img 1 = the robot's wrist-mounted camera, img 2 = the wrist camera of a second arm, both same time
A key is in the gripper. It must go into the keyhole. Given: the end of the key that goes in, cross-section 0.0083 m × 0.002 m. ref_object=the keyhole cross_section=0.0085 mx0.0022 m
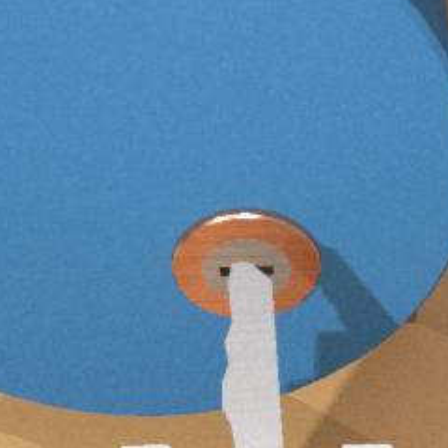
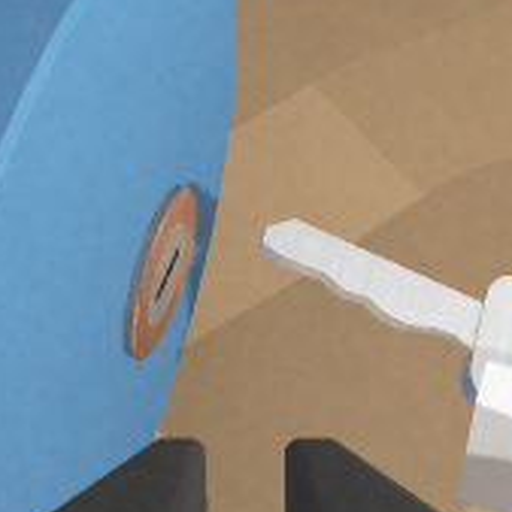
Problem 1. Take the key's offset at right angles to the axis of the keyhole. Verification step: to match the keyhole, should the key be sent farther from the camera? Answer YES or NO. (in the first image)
YES
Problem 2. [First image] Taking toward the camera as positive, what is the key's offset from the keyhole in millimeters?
14.8 mm
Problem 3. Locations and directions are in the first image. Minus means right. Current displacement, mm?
0.9 mm
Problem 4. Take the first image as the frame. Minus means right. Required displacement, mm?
-0.9 mm
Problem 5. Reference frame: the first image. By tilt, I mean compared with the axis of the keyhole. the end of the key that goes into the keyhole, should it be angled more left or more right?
right
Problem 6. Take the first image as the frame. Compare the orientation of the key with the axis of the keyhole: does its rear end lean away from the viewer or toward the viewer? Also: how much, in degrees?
19 degrees away
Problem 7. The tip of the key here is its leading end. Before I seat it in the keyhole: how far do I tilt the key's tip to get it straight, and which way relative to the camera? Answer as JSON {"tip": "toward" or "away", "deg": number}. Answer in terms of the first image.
{"tip": "away", "deg": 19}
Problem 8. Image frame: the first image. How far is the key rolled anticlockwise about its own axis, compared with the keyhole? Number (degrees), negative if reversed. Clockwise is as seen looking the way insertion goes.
-1
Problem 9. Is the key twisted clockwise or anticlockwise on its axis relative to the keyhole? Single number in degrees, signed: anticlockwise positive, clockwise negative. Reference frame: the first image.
-1
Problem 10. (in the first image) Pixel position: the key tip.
(240, 265)
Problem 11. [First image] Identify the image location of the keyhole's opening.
(246, 271)
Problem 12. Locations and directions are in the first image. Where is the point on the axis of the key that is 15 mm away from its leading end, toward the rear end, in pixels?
(246, 365)
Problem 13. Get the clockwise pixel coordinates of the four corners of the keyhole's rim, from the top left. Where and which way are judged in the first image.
(219, 266), (273, 265), (273, 275), (220, 276)
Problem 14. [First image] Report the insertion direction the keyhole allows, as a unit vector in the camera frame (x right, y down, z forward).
[-0.01, -0.78, 0.62]
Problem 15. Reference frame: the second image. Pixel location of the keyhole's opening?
(167, 275)
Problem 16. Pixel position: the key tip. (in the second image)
(262, 238)
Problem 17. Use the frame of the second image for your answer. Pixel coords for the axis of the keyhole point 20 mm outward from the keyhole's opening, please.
(309, 316)
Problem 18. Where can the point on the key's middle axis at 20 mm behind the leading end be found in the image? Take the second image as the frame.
(405, 302)
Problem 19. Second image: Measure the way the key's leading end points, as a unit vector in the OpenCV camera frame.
[-0.91, -0.40, -0.11]
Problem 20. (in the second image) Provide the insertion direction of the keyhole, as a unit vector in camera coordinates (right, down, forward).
[-0.95, -0.26, 0.18]
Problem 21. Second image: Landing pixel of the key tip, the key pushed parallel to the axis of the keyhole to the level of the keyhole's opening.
(163, 210)
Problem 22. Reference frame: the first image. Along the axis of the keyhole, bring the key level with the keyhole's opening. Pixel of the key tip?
(241, 201)
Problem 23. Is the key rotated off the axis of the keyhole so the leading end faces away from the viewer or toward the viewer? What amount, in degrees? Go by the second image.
17 degrees toward
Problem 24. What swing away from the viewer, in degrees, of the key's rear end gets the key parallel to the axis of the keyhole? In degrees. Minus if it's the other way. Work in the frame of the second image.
-17
